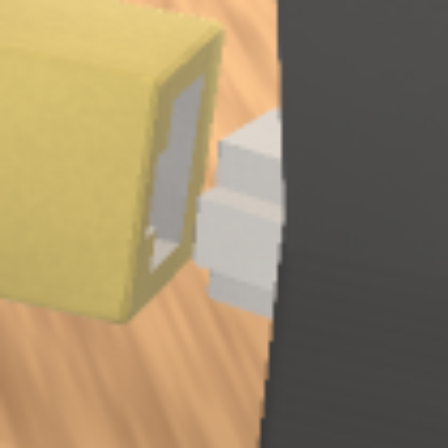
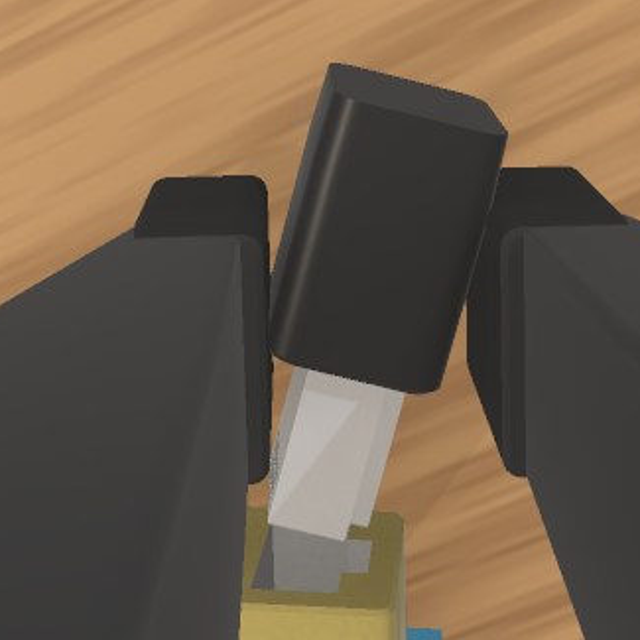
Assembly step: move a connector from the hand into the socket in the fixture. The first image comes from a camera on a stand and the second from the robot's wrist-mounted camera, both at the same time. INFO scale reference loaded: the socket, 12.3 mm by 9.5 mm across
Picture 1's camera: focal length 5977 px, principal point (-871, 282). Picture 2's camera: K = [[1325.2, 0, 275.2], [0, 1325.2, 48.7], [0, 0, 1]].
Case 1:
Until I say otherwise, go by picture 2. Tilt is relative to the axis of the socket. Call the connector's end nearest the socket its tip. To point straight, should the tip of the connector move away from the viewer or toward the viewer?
toward
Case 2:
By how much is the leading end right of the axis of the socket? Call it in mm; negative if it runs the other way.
+0.3
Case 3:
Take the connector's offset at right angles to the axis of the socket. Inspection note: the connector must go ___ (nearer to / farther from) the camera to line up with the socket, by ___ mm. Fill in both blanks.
Nearer to, 1.1 mm
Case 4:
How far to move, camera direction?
1.1 mm toward the camera.
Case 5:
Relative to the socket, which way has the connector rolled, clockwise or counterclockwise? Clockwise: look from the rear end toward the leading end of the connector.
counterclockwise
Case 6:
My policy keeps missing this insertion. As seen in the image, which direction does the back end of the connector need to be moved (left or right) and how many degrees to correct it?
Left, 16 degrees
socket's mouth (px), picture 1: (177, 173)
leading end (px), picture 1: (237, 202)
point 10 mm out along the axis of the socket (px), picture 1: (322, 203)
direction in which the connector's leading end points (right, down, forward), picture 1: [-0.75, -0.28, 0.60]
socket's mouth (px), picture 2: (302, 553)
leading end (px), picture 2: (304, 500)
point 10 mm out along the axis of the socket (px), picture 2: (299, 444)
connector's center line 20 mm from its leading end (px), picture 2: (362, 287)
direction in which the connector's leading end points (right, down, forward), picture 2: [-0.24, 0.96, 0.15]
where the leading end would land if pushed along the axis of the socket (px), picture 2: (306, 547)
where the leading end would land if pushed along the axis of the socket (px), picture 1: (174, 188)
